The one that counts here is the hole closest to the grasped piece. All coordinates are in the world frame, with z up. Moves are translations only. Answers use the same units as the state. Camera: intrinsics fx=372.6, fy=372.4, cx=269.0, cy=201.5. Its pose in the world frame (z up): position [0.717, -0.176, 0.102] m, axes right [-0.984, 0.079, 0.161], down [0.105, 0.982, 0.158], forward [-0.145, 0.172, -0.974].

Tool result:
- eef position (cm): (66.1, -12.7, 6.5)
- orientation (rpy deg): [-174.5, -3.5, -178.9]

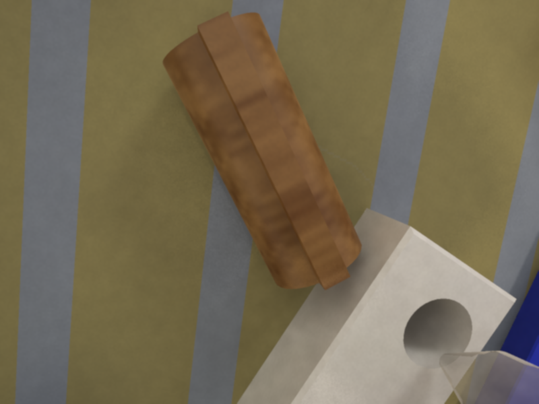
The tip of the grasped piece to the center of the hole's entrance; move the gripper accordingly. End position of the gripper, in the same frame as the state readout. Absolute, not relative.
(66.1, -13.2, 6.2)
